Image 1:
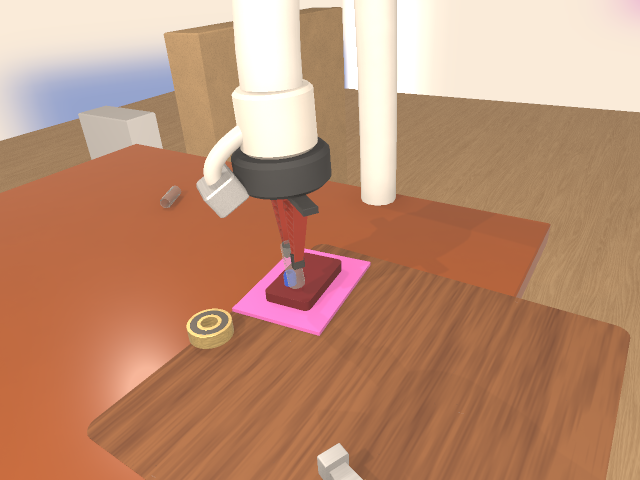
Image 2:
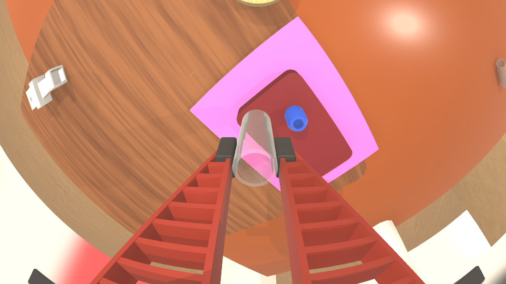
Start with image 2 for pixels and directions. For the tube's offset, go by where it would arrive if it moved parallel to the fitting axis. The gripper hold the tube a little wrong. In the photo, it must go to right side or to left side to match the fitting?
Right side

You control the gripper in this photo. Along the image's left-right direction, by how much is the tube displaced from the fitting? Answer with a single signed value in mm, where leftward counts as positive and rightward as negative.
+23.2 mm

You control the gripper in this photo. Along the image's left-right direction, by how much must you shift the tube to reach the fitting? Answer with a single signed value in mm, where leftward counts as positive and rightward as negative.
-23.2 mm

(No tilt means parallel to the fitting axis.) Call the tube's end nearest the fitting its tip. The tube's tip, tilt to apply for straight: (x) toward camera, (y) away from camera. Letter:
x

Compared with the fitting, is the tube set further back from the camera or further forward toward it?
Further forward
